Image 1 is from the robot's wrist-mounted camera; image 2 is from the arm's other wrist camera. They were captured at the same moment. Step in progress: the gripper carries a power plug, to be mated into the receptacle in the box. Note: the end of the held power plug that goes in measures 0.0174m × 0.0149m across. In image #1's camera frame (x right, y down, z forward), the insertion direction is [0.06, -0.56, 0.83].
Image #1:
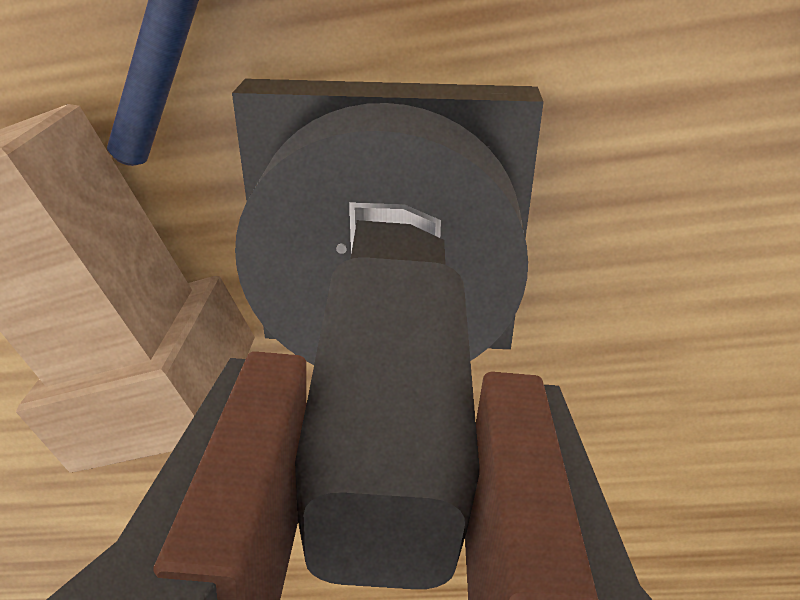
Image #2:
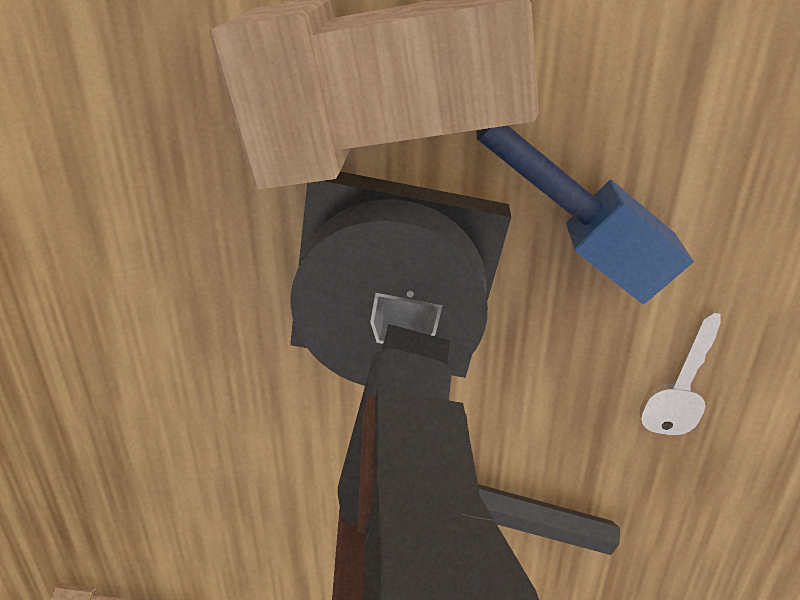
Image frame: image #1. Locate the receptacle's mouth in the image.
[395, 250]
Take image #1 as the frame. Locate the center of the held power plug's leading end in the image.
[398, 265]
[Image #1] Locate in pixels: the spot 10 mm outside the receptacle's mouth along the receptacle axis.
[391, 277]
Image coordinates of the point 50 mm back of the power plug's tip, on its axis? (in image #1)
[384, 511]
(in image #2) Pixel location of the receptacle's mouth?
[404, 323]
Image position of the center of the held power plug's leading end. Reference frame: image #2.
[412, 352]
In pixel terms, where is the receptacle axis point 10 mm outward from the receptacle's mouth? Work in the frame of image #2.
[401, 342]
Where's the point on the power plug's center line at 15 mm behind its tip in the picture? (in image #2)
[406, 386]
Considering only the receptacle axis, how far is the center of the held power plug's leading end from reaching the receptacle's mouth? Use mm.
11.7 mm
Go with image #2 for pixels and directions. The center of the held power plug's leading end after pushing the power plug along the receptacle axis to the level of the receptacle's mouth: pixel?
[415, 329]
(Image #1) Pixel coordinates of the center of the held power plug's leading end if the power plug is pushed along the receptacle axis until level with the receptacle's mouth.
[402, 233]
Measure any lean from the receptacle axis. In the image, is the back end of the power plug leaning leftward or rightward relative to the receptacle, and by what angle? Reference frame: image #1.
Rightward, 2°
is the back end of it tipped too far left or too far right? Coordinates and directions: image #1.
right
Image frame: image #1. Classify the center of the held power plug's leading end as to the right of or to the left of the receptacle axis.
Right
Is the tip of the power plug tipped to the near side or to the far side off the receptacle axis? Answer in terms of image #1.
Near side
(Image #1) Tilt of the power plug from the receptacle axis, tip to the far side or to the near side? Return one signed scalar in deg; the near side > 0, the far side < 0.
2
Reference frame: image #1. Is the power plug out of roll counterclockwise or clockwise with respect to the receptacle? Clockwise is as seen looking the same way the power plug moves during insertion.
Clockwise
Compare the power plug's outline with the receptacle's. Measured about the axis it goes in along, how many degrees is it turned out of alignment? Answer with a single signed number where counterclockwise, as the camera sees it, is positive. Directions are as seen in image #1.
-3 degrees
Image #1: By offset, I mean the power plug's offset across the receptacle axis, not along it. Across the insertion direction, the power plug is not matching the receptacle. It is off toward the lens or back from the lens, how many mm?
Toward the lens, 3.8 mm.
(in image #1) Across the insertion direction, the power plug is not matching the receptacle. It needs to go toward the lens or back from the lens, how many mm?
Back from the lens, 3.8 mm.
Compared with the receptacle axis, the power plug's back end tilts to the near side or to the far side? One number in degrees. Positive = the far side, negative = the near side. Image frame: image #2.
2
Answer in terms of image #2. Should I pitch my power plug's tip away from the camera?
Yes.
